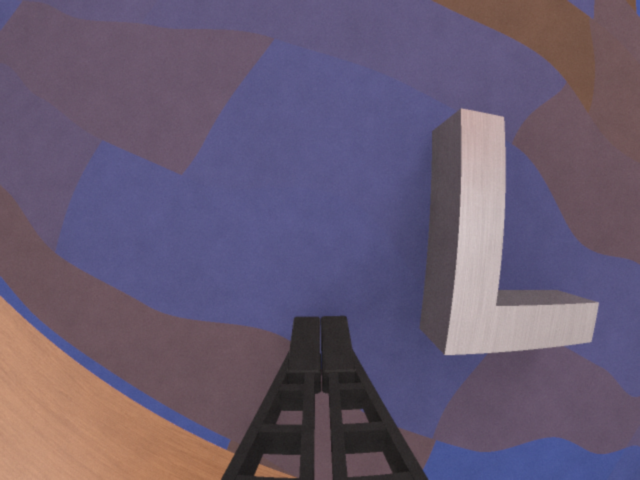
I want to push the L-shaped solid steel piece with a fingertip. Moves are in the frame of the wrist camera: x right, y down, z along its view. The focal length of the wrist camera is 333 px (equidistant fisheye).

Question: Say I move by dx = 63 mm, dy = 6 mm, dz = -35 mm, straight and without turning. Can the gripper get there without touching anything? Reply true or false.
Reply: false

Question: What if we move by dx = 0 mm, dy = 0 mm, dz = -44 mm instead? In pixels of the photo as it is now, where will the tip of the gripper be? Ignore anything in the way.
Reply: (321, 367)
